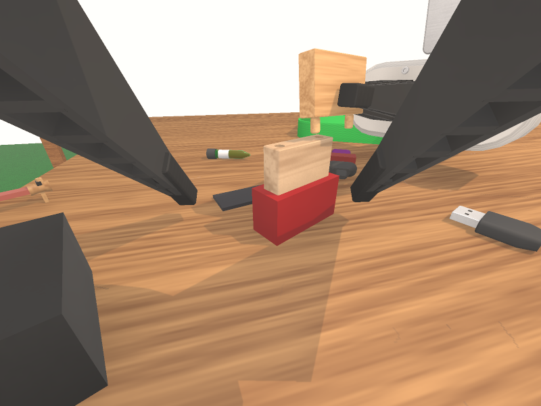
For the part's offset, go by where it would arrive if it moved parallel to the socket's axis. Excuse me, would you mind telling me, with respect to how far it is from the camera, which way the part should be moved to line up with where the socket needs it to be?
Nearer the camera
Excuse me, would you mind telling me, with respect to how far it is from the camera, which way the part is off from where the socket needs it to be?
Too far from the camera
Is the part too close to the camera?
No.
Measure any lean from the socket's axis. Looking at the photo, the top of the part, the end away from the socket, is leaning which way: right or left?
left
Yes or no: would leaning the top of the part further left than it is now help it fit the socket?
no
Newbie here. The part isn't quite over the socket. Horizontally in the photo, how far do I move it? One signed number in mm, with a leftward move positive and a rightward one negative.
+14.7 mm
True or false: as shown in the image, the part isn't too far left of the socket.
True
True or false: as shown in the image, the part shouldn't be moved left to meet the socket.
False
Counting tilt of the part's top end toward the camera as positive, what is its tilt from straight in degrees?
-7°
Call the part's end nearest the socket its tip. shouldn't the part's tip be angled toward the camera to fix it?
no
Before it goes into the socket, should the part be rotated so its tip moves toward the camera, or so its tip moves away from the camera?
It should be rotated so its tip moves away from the camera.
